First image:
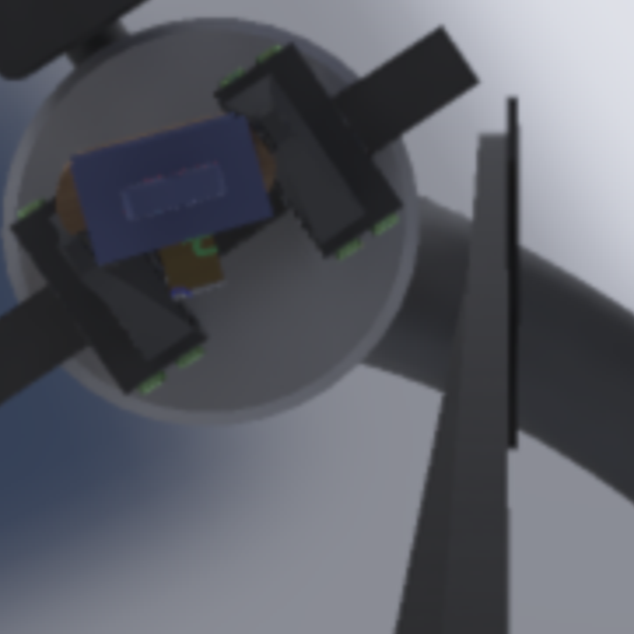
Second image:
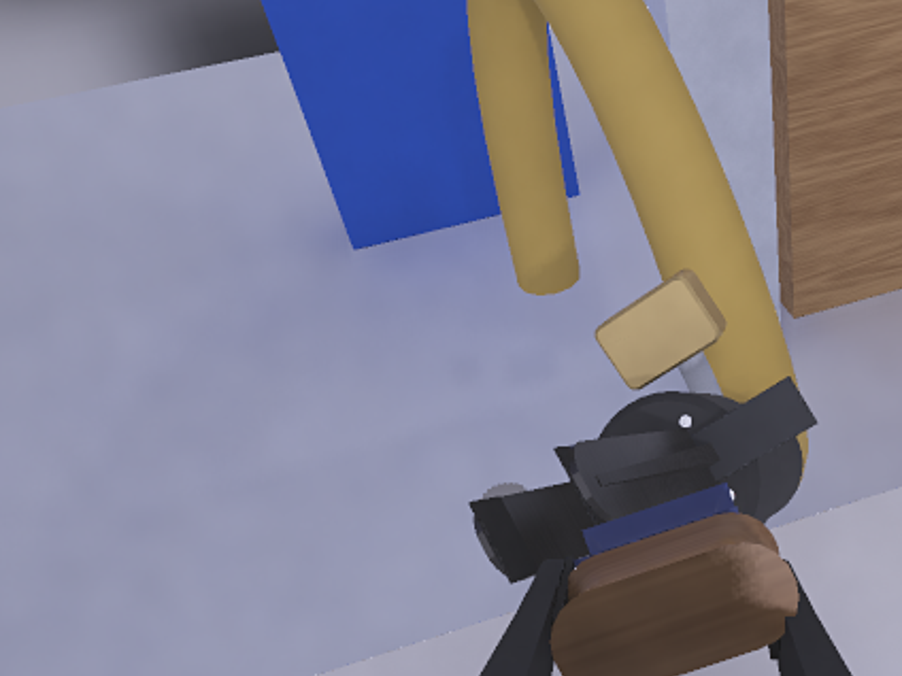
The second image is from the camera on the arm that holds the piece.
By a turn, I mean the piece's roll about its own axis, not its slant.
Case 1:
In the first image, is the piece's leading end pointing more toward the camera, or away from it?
Toward
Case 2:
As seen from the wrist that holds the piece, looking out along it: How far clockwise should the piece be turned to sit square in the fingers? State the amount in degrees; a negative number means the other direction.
18
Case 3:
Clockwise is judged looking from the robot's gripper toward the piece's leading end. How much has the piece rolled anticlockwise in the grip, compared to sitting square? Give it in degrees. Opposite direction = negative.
18
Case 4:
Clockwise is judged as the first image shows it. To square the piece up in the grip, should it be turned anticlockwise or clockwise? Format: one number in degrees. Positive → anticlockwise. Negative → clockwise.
18
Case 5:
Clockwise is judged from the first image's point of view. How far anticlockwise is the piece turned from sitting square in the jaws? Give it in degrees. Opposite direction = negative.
-18
